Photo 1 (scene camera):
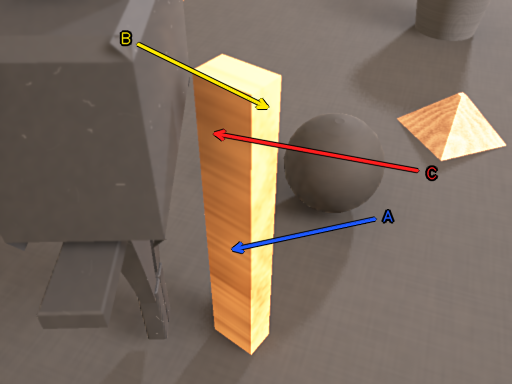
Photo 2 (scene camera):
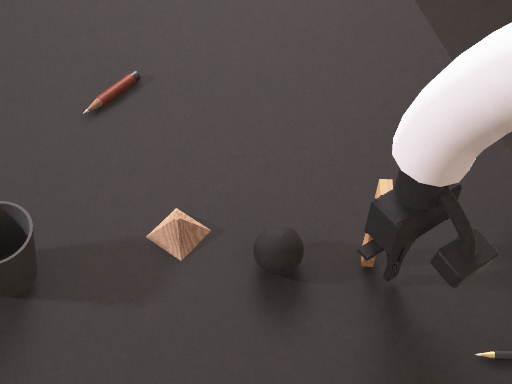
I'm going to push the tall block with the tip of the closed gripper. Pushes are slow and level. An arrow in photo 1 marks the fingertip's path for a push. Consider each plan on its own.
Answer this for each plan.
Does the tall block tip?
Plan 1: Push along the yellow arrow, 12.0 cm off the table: Yes
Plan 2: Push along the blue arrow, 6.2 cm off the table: Yes
